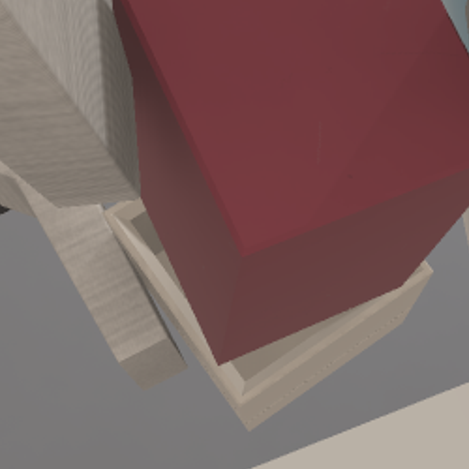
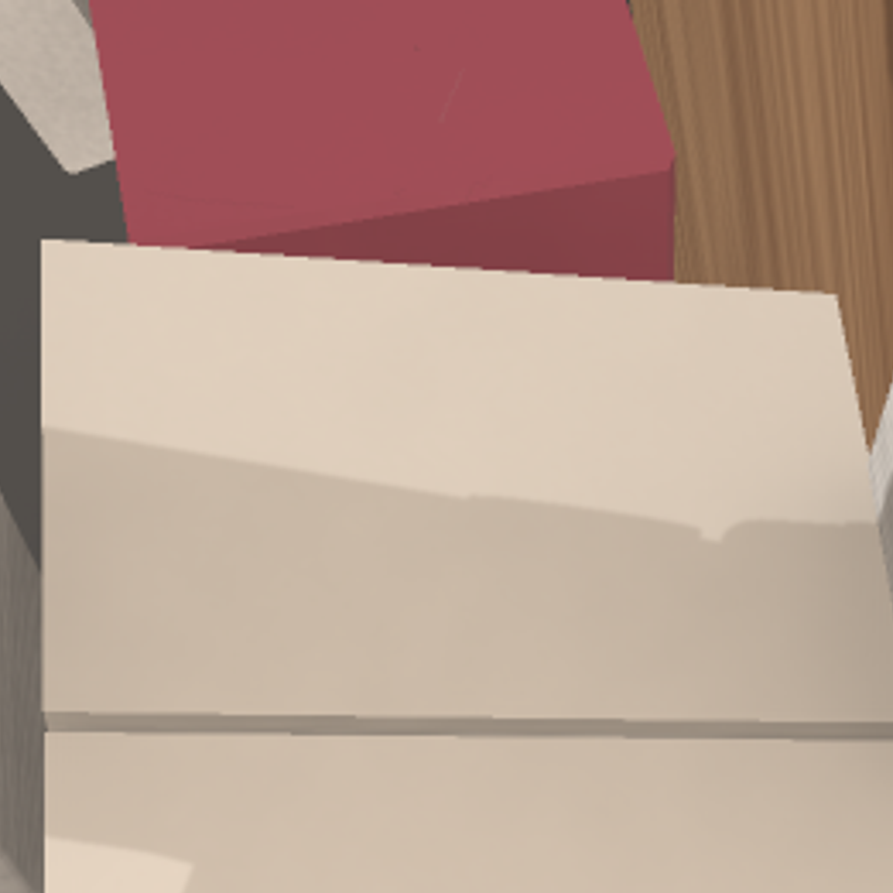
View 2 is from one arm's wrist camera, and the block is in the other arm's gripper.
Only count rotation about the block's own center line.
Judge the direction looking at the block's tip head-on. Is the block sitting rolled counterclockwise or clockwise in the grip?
Clockwise
